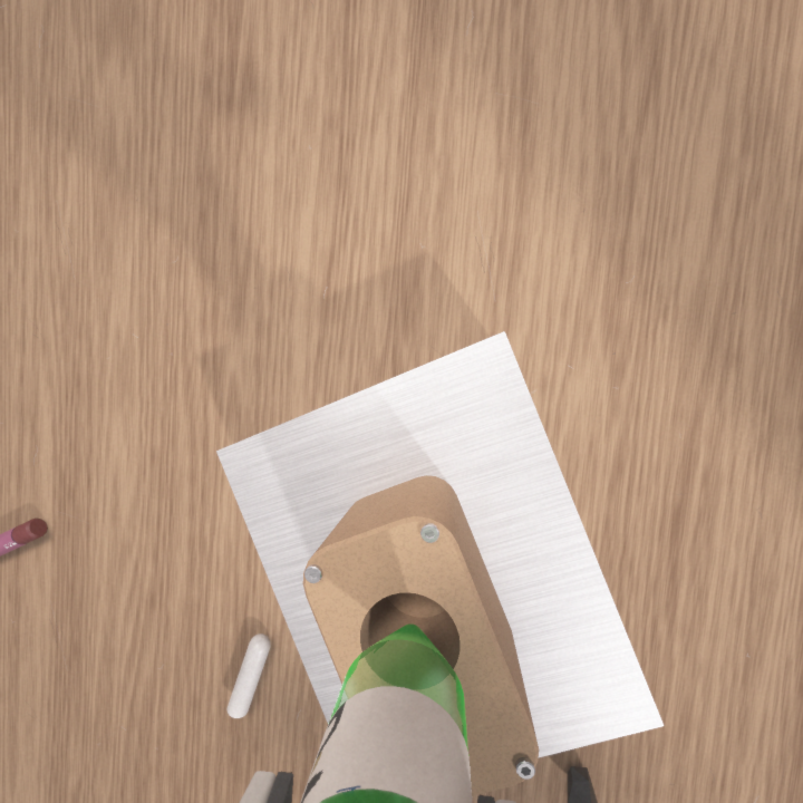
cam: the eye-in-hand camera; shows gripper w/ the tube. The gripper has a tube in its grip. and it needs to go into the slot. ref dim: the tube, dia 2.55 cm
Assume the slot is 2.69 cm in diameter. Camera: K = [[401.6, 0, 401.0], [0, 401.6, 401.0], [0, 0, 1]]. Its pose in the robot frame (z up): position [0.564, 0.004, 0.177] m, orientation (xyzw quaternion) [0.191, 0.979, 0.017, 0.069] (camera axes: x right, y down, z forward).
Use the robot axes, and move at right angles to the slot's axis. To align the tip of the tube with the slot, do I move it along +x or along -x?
+x
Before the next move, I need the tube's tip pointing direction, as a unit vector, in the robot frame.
[0.04, 0.04, -1.00]
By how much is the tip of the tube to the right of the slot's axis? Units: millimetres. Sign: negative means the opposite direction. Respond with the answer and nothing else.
0
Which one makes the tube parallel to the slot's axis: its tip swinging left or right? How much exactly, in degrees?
right, 1°
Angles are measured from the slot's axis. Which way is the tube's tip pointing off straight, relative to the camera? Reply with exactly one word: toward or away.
away
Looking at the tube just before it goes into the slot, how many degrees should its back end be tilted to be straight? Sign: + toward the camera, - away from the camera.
-3°
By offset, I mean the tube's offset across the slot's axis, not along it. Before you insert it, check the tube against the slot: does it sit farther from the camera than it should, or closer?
Closer
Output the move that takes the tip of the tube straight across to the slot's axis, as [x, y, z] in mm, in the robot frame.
[1.6, 2.2, 0.0]
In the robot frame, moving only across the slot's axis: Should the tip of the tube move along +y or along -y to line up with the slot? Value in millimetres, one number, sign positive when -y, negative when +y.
-2
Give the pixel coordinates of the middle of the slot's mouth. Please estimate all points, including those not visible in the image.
[409, 641]
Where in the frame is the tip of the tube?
[411, 635]
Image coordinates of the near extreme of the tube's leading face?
[413, 624]
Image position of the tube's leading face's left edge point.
[399, 633]
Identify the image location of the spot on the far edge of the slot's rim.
[401, 688]
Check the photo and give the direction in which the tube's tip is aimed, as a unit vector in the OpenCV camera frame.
[0.10, -0.01, 0.99]
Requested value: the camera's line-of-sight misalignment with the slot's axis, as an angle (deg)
35°
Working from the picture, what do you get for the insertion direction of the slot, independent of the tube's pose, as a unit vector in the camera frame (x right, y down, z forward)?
[0.13, -0.06, 0.99]
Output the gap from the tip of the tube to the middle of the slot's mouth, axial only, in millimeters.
2 mm
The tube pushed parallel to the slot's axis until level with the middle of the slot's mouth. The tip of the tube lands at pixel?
[411, 632]
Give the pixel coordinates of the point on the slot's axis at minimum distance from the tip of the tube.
[408, 645]
